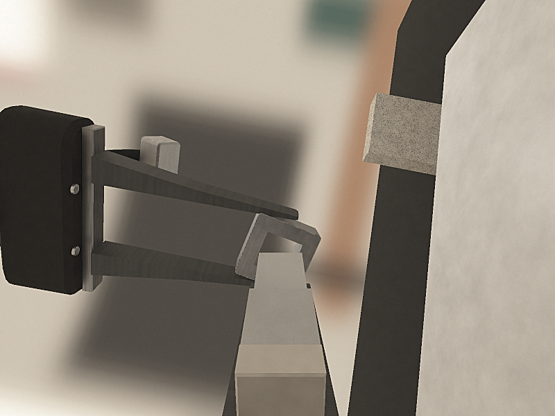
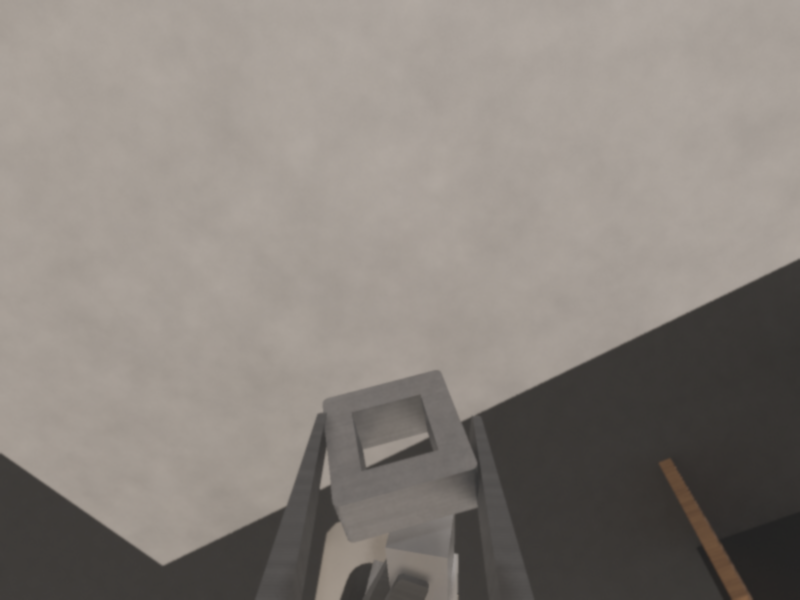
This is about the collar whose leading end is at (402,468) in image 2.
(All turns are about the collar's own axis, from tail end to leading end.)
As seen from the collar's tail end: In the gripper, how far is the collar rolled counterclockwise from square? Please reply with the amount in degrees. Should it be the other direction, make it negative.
12

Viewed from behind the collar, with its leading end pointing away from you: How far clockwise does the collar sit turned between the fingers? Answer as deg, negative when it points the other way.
-12

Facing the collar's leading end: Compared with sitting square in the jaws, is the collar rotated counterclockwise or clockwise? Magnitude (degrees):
Clockwise, 12°

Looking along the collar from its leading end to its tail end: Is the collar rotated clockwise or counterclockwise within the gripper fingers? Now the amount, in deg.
Clockwise, 12°
